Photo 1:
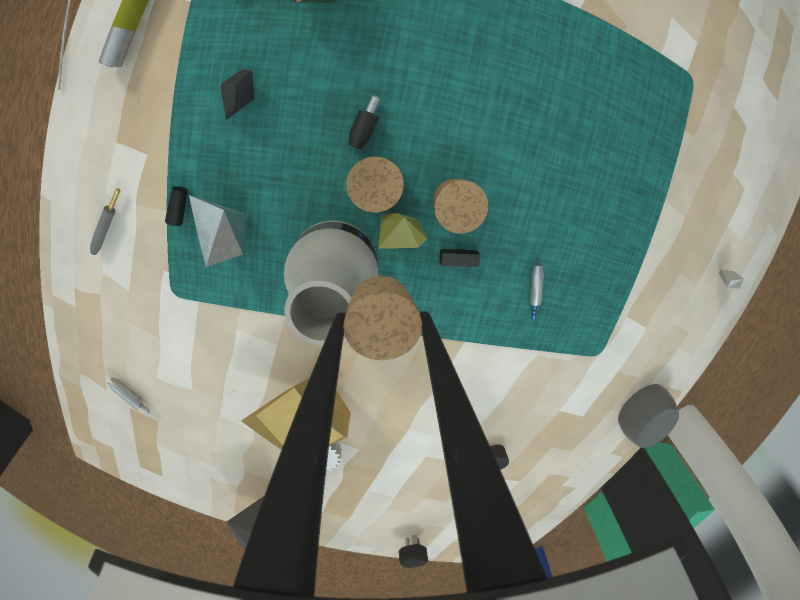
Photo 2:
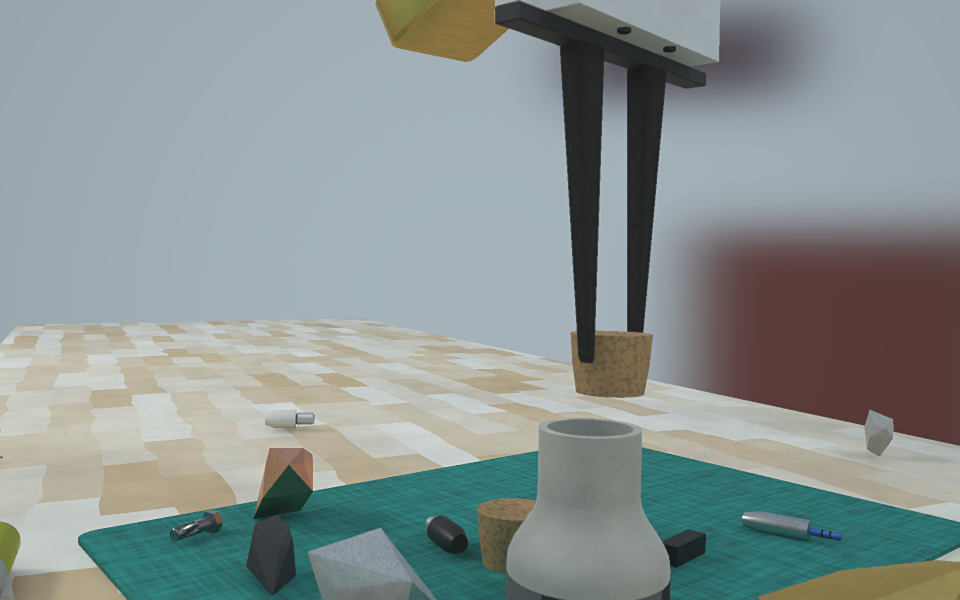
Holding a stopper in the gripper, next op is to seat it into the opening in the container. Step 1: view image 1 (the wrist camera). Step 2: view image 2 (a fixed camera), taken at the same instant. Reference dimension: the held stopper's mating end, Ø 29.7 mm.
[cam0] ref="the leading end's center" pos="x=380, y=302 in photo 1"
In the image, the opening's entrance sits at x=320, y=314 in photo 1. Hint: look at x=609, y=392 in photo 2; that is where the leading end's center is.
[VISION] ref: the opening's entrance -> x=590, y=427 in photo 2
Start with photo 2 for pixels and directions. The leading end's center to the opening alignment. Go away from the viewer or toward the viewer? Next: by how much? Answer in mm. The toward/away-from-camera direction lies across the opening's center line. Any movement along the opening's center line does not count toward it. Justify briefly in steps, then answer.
Photo 2: leading end at x=609, y=392, opening at x=590, y=427
Photo 1: leading end at x=380, y=302, opening at x=320, y=314
Let g be the gap along the axis, d the offset away from photo 2's camera, and s the offset to the right in photo 2
s ≈ 7.0 mm
In photo 2 it looks 13.6 mm out along the axis: 0.98 g + 0.19 d = 13.6
In photo 1 it looks -12.3 mm out along the axis: 0.5 g - 0.66 d + 0.56 s = -12.3
Solving: g = 7.9 mm, d = 30.6 mm
=> Toward, 30.6 mm
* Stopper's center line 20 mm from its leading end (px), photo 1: x=382, y=324
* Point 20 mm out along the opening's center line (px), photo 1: x=314, y=336
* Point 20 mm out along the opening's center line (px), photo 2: x=591, y=371
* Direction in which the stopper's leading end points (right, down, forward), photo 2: [-0.02, 1.00, 0.03]
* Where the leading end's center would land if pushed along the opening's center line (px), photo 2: x=609, y=412
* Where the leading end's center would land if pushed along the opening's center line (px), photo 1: x=380, y=294
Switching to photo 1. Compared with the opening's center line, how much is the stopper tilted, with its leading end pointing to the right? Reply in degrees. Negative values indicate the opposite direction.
-1
